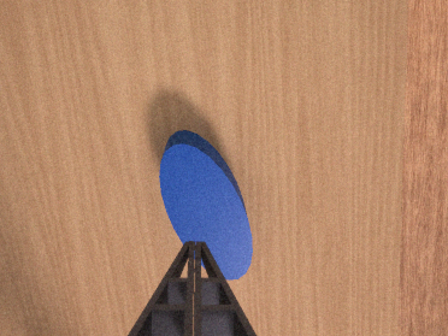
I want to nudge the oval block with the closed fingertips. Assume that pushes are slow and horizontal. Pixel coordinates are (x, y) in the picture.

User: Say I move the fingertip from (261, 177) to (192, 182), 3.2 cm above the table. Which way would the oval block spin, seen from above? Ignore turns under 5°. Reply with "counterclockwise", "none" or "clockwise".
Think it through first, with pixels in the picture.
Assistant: In the picture, it goes mostly left.
The center of mass is at (207, 204). Projected to the push's height, it's at (207, 210).
The push's line passes above the center of mass.
Pushing left, above the center of mass, turns it counterclockwise.
Answer: counterclockwise
